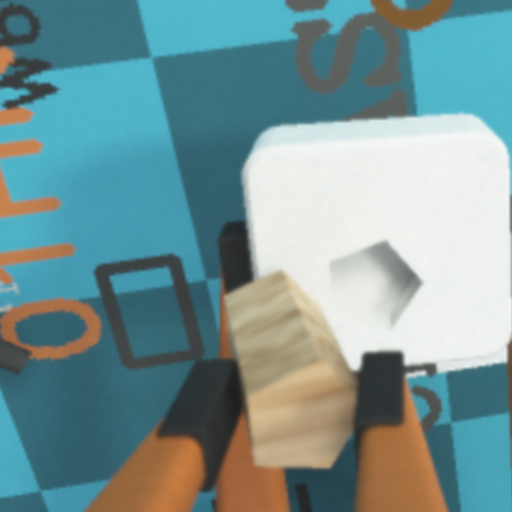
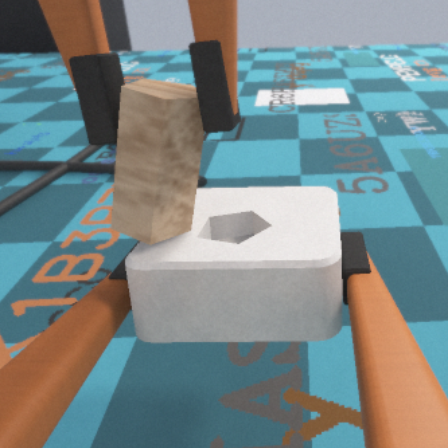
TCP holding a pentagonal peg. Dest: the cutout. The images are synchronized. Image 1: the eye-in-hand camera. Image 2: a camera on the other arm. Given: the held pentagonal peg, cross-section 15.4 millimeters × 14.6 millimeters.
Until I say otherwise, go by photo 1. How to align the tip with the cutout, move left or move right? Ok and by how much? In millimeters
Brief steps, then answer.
Tip at (270, 316), cutout at (373, 286)
Gap along the axis ≈ 2.2 mm
Pushed straight in, it lands at (271, 310)
Its miss has a component of 100.4 px left
Scale that way ≈ 6.29 px/mm
Offset = 100.4 / 6.29 = 16.0 mm
Answer: Right, 16.0 mm
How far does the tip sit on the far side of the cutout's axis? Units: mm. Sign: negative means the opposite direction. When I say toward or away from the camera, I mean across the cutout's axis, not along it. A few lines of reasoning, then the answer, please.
Photo 1: tip at (270, 316), cutout at (373, 286)
Photo 2: tip at (152, 223), cutout at (234, 226)
Let g be the gap along the axis, d the offset away from photo 1's camera, and s the offset to the right in photo 1
s ≈ -16.0 mm
In photo 1 it looks 2.6 mm out along the axis: 0.4 g + 0.91 d + 0.15 s = 2.6
In photo 2 it looks 2.6 mm out along the axis: 0.9 g - 0.4 d - 0.16 s = 2.6
Solving: g = 2.1 mm, d = 4.6 mm
Answer: 4.6
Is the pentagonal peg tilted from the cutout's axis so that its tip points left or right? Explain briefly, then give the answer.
Tip at (270, 316)
20 mm back along its center line: (292, 381)
If it were straight, that would be at (257, 382)
The difference has a component of 35.1 px right
At about 7.66 px/mm, that's 35.1 / 7.66 = 4.6 mm
Its rear end leans asin(4.6 / 20) = 13° that way, so its tip points left
Answer: Left
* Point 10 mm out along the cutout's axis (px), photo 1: (376, 313)
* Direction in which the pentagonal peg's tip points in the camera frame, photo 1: [-0.32, -0.26, 0.91]
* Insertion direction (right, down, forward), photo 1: [-0.10, -0.25, 0.96]
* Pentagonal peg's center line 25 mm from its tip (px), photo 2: (164, 109)
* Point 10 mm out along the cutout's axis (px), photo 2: (230, 182)
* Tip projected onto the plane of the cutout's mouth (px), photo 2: (154, 232)
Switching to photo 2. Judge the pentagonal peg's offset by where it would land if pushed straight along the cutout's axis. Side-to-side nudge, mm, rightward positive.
16.3 mm
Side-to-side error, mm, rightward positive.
-16.3 mm
